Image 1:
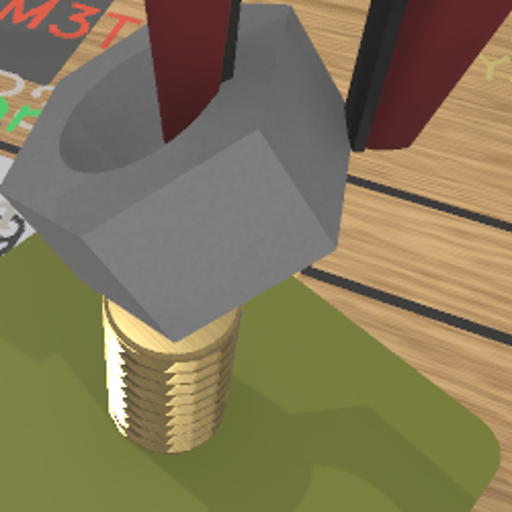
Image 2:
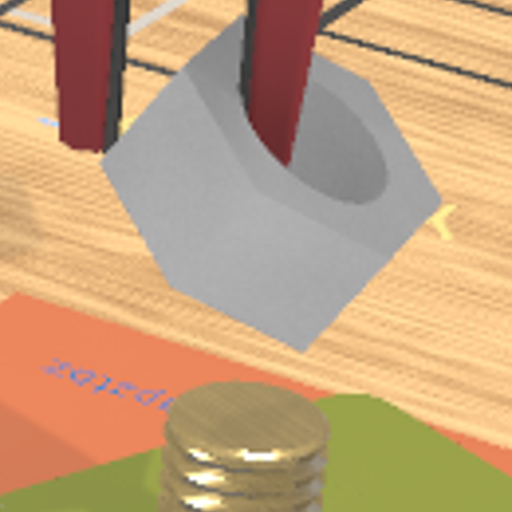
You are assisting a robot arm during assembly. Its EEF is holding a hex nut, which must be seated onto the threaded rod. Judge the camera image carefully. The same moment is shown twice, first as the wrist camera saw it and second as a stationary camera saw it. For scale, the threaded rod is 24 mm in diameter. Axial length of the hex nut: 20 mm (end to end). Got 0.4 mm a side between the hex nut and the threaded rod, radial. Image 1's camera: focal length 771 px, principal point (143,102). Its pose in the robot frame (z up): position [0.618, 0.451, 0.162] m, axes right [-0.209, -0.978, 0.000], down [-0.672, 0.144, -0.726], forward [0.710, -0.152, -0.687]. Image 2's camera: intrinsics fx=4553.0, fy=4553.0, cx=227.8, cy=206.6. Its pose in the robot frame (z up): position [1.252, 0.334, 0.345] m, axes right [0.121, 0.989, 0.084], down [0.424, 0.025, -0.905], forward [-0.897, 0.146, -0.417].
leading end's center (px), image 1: (216,204)
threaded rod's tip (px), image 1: (172,293)
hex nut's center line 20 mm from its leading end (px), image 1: (141,102)
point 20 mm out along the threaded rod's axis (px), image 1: (176,218)
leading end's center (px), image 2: (229,229)
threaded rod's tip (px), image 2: (248,416)
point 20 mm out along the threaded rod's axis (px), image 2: (260,289)
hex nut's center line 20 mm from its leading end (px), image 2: (313,136)
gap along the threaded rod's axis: 27.1 mm
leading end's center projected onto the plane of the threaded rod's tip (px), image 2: (213,402)
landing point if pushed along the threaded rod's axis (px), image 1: (205,309)

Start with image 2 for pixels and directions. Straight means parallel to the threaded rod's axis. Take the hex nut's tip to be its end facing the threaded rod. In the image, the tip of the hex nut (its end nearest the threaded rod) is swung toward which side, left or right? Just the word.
left

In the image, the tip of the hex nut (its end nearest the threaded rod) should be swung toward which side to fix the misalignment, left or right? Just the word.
right

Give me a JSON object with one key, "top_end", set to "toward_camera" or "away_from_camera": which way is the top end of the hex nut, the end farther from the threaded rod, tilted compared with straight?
{"top_end": "toward_camera"}

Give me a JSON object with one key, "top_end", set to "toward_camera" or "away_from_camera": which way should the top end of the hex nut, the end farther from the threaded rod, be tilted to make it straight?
{"top_end": "away_from_camera"}

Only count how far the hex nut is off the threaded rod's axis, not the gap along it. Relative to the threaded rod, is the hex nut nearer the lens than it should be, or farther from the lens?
Farther

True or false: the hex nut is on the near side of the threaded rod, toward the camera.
False

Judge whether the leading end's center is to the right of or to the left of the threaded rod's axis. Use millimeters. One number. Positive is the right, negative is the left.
-5.2

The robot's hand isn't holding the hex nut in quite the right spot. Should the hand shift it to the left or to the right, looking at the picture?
It should shift it to the right.
